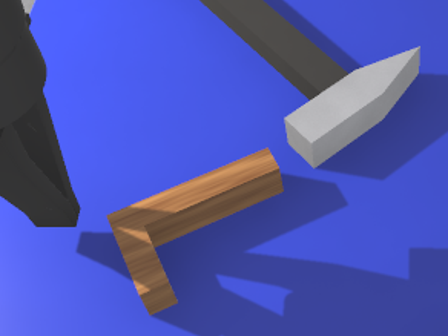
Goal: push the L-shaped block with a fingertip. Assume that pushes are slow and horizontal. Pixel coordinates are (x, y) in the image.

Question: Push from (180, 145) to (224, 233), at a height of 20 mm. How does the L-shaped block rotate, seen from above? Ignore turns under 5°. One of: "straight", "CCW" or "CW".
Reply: CW
